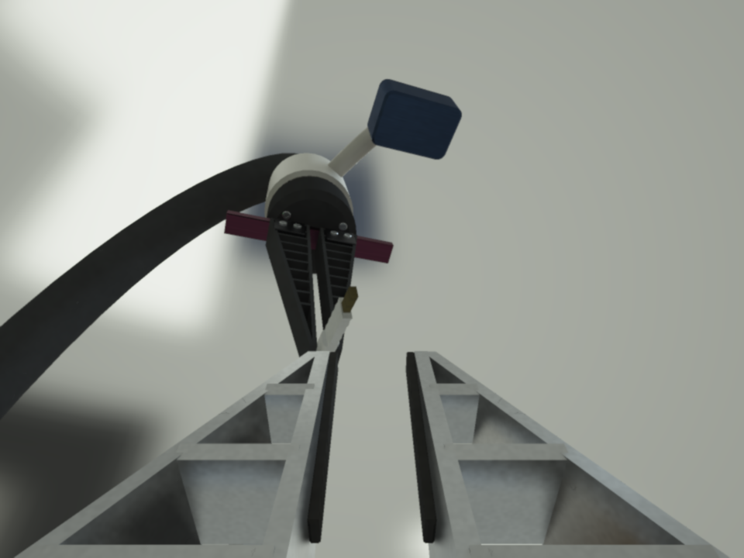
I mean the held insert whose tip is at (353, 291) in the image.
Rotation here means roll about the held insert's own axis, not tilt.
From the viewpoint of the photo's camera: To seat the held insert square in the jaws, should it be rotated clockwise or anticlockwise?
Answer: Clockwise
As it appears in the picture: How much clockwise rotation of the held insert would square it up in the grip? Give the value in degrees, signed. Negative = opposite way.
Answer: 11.2
